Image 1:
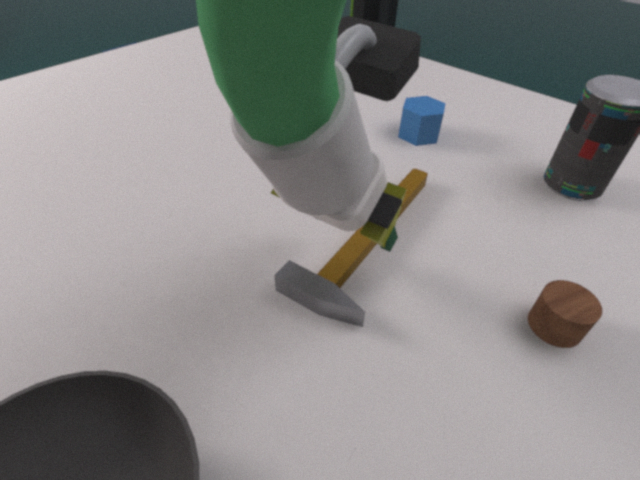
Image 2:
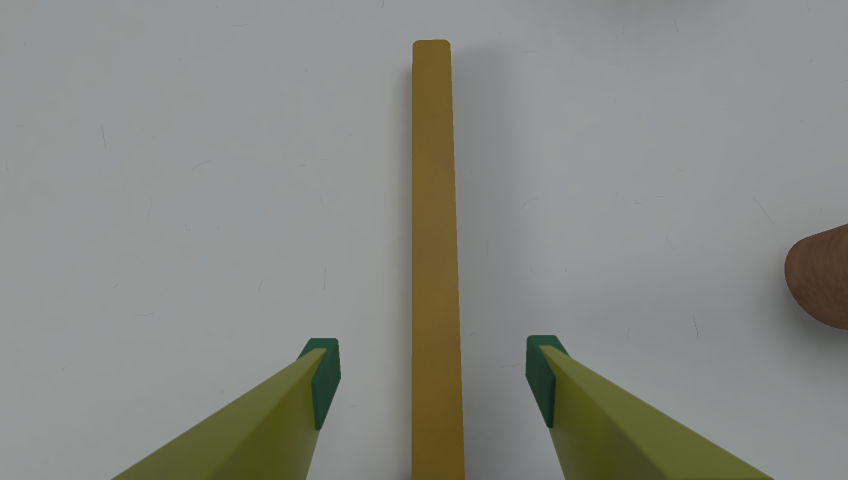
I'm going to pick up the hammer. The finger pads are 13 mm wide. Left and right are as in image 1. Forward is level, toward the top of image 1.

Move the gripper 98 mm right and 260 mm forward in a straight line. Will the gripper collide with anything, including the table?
Yes
